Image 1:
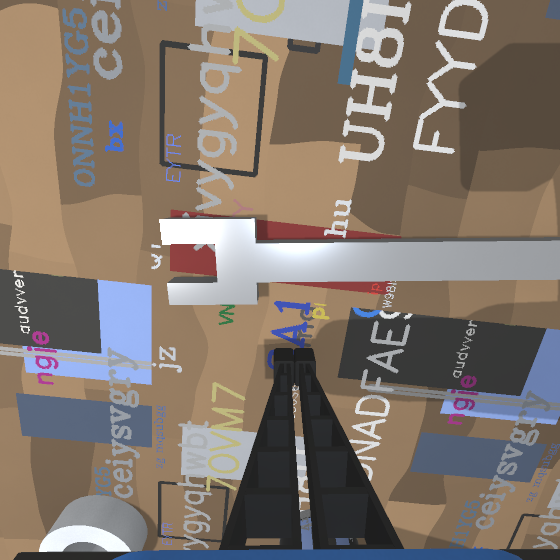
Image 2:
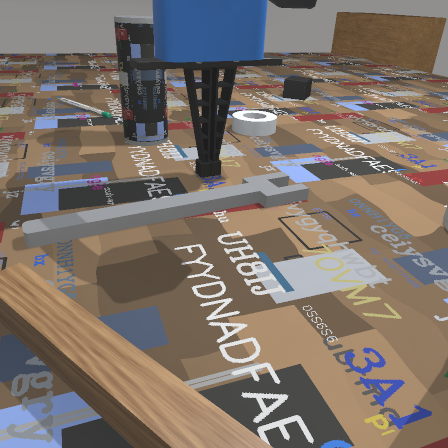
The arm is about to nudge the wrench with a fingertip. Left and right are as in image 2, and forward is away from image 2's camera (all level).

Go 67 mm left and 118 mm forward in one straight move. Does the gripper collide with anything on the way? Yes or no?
Yes
